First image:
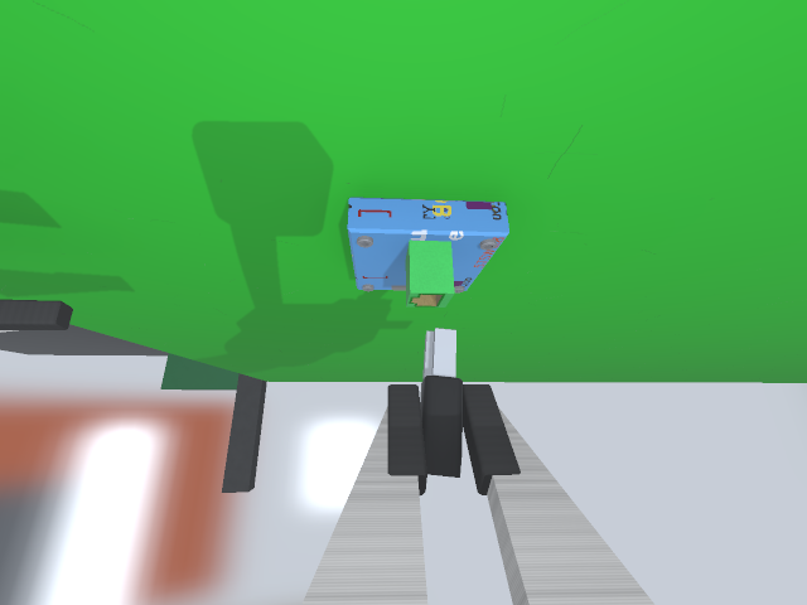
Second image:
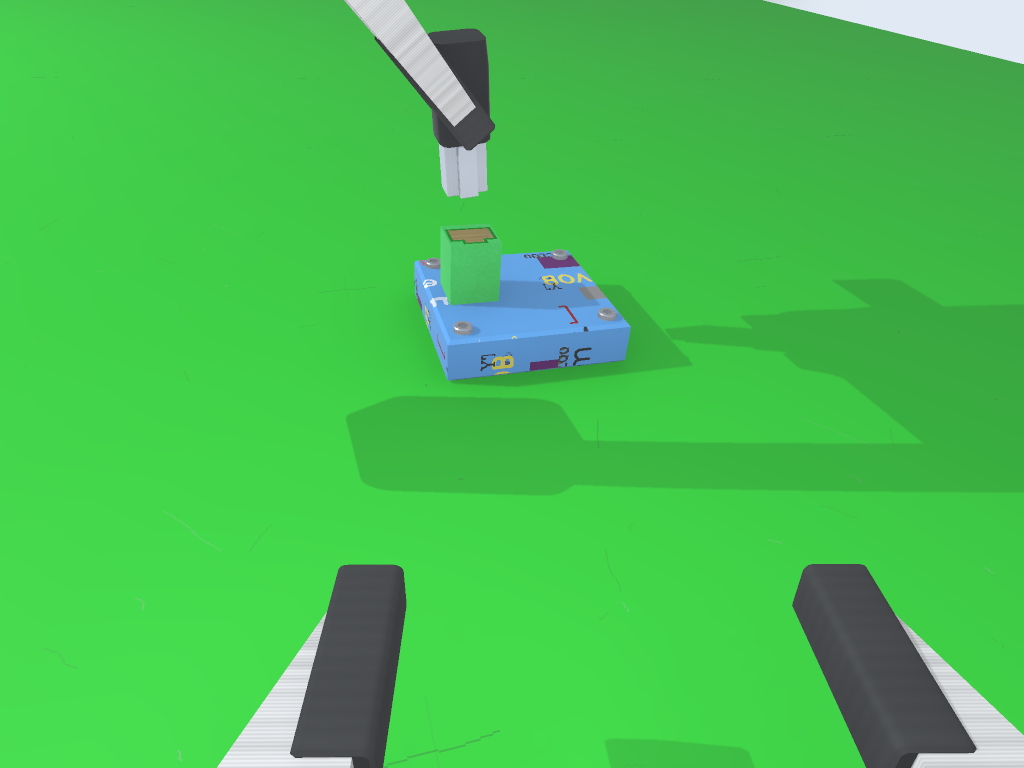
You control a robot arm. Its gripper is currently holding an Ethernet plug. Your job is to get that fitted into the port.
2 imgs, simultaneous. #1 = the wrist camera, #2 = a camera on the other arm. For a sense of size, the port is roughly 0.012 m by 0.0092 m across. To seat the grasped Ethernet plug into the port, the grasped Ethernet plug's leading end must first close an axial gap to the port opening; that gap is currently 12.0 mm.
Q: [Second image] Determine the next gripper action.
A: Tilt the Ethernet plug's back end 4 degrees right and 7 degrees farther from the camera, pivoting on its tip. Shift the Ethernet plug 0.002 m right and 0.004 m closer to the camera. Then push it straight in.
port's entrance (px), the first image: [428, 300]
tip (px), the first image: [443, 334]
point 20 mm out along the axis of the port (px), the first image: [431, 359]
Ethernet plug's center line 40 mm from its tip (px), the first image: [437, 471]
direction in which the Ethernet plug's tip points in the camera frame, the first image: [0.10, -0.90, 0.42]
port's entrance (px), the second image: [470, 234]
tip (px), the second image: [464, 189]
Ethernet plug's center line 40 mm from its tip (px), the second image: [456, 38]
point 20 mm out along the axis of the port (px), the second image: [472, 165]
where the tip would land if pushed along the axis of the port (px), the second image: [463, 229]
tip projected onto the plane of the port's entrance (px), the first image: [441, 299]
